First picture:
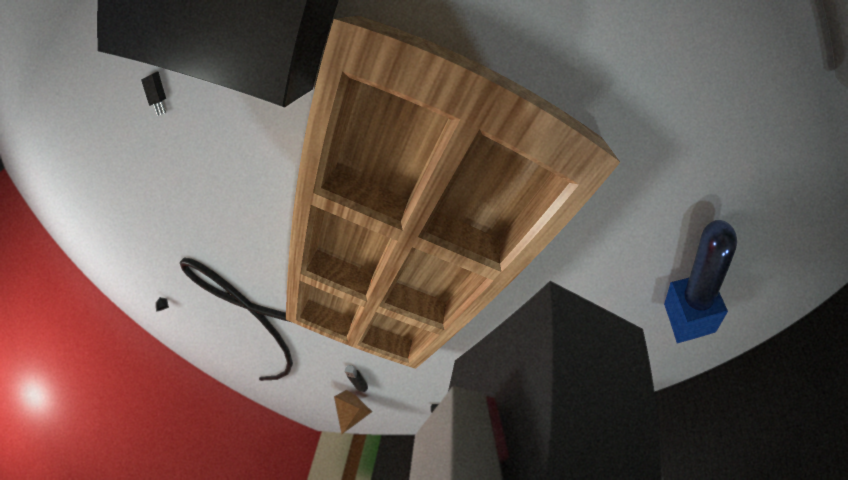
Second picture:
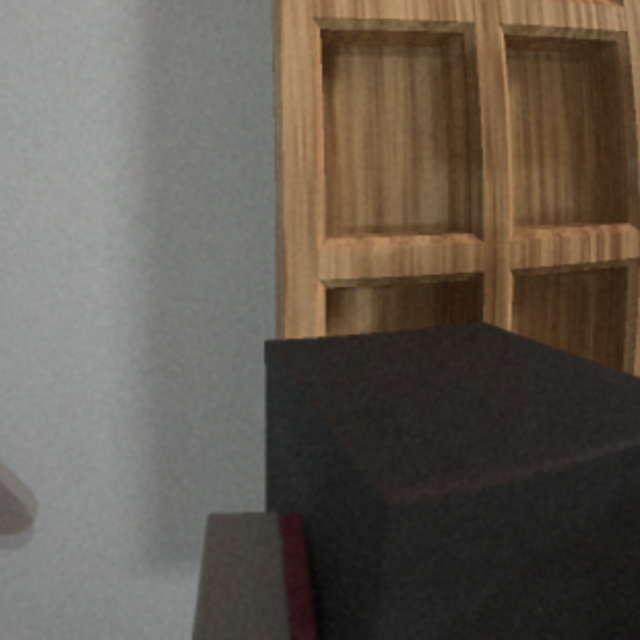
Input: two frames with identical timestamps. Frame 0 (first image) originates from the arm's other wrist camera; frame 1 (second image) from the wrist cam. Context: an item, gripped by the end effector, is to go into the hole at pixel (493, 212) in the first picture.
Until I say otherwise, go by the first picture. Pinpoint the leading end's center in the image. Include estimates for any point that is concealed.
(543, 348)
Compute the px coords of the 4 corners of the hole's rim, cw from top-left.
(482, 137), (570, 186), (500, 267), (424, 235)
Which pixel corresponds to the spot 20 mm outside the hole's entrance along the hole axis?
(494, 254)
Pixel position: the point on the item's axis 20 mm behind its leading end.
(540, 421)
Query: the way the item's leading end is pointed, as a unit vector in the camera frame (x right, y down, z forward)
[0.24, -0.64, 0.73]
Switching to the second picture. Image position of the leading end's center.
(374, 474)
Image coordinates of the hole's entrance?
(401, 386)
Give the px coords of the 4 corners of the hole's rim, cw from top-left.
(327, 289), (475, 281), (464, 470), (323, 485)
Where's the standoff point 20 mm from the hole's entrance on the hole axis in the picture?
(431, 417)
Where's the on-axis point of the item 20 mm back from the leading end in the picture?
(428, 542)
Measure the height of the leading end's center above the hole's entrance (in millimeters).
44.3
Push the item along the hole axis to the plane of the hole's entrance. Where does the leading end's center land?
(323, 386)
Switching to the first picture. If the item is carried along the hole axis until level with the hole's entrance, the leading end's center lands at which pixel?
(531, 234)
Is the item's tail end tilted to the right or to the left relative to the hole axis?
left
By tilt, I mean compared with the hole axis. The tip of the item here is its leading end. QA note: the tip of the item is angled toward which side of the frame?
Right
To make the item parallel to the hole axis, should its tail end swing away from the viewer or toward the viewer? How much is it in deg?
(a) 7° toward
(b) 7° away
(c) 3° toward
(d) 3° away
d
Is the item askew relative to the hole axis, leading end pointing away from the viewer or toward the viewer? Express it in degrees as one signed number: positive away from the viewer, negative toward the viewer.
+3
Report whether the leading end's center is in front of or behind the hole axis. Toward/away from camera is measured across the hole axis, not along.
behind
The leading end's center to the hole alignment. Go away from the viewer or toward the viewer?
toward
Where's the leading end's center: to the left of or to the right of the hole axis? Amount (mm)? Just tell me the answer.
12.5 mm right
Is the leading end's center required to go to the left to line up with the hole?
yes
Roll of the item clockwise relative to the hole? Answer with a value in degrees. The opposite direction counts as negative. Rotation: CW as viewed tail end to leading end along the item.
-1
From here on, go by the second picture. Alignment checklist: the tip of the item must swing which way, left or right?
right
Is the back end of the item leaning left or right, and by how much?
Right, 5°
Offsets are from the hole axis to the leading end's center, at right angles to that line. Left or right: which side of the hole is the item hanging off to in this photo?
left
